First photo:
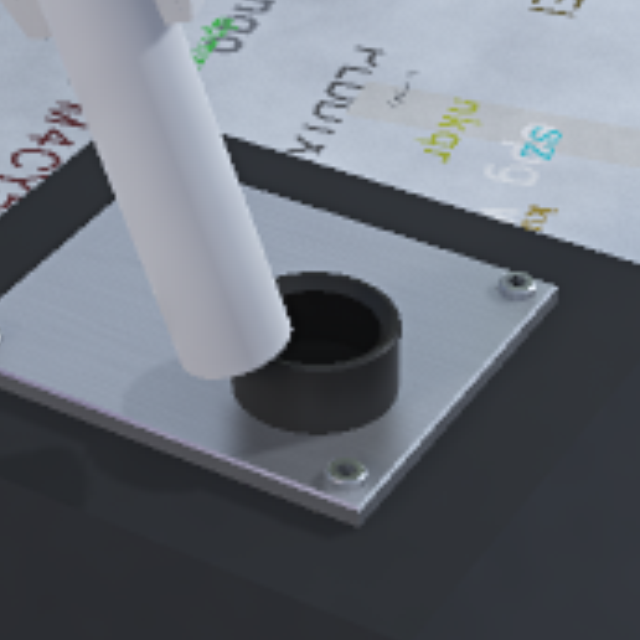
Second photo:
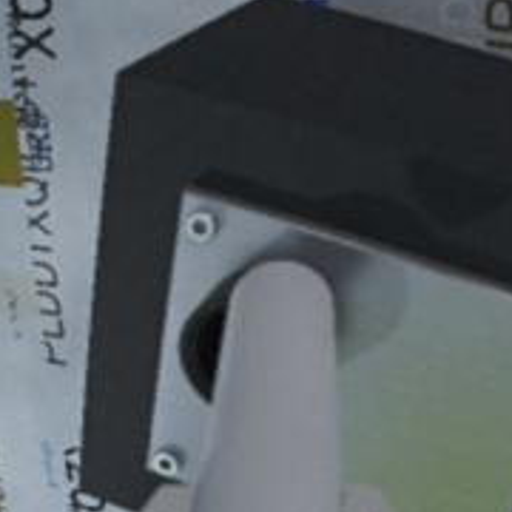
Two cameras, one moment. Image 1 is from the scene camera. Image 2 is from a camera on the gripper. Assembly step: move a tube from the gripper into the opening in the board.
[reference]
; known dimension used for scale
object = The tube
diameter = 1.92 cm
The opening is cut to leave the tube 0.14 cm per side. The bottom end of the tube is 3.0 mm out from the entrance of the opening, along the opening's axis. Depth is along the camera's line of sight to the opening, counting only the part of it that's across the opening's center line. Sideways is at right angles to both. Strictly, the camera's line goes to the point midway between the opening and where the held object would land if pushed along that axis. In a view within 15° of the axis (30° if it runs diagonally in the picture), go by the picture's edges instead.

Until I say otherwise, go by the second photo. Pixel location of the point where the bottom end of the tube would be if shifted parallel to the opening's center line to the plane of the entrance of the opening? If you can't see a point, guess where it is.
(286, 302)
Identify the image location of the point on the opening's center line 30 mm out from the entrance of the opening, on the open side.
(185, 447)
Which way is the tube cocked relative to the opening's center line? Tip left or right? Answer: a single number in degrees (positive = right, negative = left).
-12
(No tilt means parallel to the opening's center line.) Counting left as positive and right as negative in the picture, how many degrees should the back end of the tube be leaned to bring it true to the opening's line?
12°
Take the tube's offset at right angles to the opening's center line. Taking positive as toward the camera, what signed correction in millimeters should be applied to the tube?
-17 mm
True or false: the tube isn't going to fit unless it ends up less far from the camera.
False
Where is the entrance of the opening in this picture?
(244, 363)
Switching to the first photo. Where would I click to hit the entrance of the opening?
(315, 318)
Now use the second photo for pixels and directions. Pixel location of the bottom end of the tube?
(281, 309)
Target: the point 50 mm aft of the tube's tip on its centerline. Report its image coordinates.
(272, 450)
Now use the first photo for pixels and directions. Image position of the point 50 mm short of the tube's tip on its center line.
(139, 89)
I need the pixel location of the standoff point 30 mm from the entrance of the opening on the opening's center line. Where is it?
(317, 168)
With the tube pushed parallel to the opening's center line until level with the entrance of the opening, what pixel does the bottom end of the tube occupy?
(235, 357)
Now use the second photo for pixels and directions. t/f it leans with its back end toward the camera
true
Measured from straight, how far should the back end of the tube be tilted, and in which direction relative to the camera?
12°, away from the camera
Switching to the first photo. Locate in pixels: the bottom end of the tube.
(235, 342)
